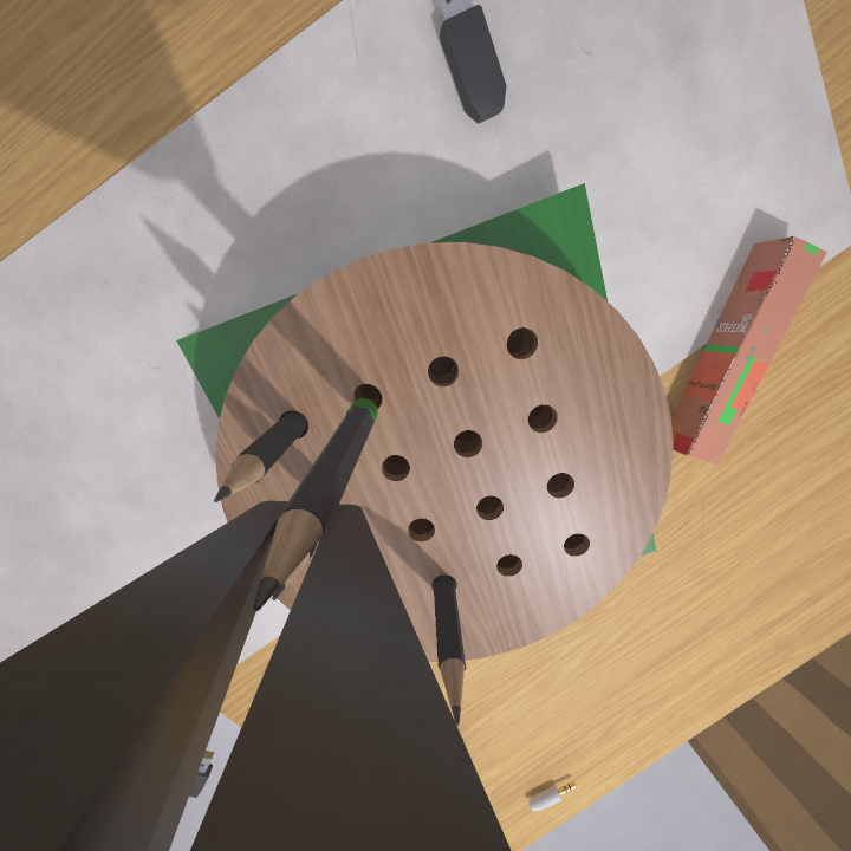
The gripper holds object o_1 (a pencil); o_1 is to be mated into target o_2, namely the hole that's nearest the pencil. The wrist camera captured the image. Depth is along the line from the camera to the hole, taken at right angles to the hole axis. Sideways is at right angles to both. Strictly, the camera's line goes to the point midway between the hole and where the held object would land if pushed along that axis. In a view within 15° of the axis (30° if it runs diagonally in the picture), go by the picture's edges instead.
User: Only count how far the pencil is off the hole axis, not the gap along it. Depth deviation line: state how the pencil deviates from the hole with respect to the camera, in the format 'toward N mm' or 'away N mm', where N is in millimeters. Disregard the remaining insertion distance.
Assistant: away 3 mm
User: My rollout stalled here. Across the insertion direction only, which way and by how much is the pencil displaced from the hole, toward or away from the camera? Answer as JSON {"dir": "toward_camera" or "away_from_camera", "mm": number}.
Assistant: {"dir": "away_from_camera", "mm": 3}
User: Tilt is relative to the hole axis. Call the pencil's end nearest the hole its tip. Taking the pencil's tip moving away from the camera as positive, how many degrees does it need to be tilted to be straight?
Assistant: 4°
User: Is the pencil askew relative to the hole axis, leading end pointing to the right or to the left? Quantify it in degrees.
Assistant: right, 1°
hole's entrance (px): [367, 398]
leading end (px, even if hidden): [364, 410]
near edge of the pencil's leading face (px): [369, 401]
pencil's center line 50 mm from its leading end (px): [329, 475]
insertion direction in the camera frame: [-0.02, -0.30, 0.95]
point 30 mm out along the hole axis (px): [354, 421]
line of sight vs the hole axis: 16°
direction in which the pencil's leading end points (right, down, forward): [0.02, -0.35, 0.94]
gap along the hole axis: 7 mm
